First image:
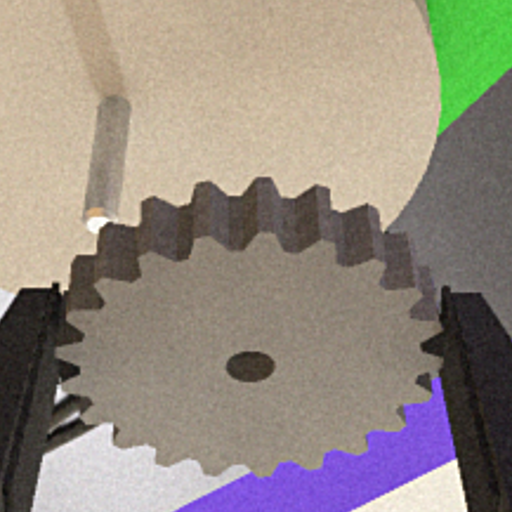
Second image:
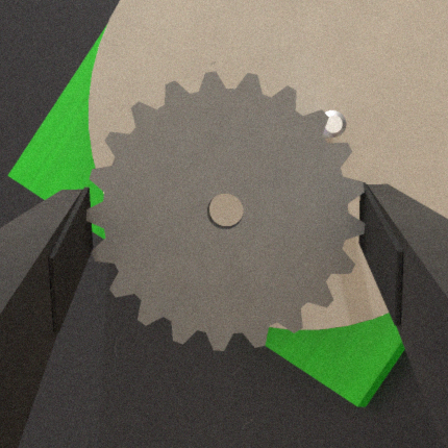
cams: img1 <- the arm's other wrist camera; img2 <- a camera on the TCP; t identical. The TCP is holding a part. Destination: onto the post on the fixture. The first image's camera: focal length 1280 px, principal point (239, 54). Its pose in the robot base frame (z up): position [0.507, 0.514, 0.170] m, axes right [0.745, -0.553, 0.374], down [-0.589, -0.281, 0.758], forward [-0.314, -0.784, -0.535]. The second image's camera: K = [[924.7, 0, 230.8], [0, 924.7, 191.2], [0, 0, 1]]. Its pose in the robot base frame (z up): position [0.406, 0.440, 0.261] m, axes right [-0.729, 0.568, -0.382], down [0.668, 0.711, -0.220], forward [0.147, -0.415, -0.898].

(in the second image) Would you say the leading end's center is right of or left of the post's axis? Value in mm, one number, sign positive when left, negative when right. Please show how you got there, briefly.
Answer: Leading end at (226, 209), post at (333, 124)
Gap along the axis ≈ 31.5 mm
Pushed straight on, it lands at (226, 200)
Its miss has a component of 107.1 px left
Scale that way ≈ 4.53 px/mm
Offset = 107.1 / 4.53 = 23.6 mm
Answer: 23.6

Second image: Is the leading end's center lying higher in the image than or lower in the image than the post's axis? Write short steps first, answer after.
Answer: Leading end at (226, 209), post at (333, 124)
Gap along the axis ≈ 31.5 mm
Pushed straight on, it lands at (226, 200)
Its miss has a component of 76.2 px down in the image
Scale that way ≈ 4.53 px/mm
Offset = 76.2 / 4.53 = 16.8 mm
Answer: Lower

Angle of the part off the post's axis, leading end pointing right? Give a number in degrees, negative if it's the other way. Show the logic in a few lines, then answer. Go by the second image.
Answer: Leading end at (226, 209)
10 mm back along its center line: (225, 211)
If it were straight, that would be at (226, 212)
The difference has a component of 1.6 px left
At about 5.67 px/mm, that's 1.6 / 5.67 = 0.3 mm
Its tail end leans asin(0.3 / 10) = 2° that way, so its leading end points right
Answer: 2
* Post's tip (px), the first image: (99, 225)
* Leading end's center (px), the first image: (248, 310)
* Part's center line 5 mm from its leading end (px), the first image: (249, 340)
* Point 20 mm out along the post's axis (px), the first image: (86, 322)
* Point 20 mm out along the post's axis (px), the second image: (345, 121)
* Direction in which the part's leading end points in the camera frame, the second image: [0.02, -0.03, 1.00]
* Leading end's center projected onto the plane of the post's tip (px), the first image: (249, 151)
